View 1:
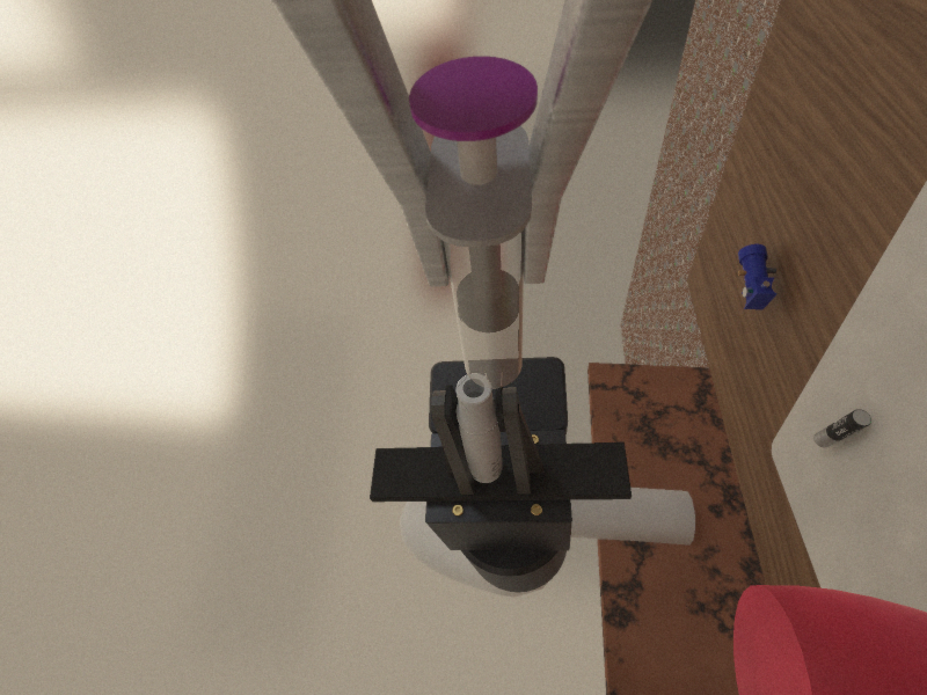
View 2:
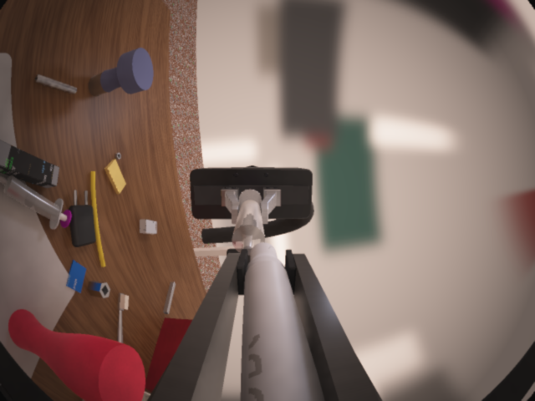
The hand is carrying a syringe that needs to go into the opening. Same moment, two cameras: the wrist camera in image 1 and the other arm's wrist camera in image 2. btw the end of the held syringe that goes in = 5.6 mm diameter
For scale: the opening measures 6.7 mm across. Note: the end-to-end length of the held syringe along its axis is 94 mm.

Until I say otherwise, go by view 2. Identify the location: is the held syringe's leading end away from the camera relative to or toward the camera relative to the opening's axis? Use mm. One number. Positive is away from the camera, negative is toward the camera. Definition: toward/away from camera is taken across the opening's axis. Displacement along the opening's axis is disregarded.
-1

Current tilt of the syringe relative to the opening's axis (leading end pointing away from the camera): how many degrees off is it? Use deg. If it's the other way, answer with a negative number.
0

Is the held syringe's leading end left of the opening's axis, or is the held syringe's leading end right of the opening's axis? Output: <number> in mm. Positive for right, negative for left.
-7

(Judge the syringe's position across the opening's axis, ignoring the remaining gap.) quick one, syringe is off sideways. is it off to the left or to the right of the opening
to the left

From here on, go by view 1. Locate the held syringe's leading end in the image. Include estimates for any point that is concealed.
[494, 382]

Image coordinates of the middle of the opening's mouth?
[473, 388]

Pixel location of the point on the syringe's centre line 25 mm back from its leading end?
[491, 337]

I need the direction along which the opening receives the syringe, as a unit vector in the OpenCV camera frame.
[0.09, 0.53, 0.84]

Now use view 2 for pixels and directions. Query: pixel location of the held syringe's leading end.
[248, 250]

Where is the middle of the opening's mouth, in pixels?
[263, 253]

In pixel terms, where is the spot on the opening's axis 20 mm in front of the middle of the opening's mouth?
[261, 237]

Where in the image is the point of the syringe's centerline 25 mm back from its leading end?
[248, 231]

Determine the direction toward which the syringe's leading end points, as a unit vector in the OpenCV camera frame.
[0.07, 0.19, -0.98]

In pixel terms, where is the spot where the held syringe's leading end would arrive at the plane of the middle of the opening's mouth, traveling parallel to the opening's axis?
[247, 253]

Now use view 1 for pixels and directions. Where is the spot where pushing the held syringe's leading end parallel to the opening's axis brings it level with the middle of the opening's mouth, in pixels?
[495, 386]

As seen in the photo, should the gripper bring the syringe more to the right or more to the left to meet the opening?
It should bring it more to the left.

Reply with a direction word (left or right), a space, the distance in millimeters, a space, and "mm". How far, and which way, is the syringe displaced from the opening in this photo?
right 7 mm
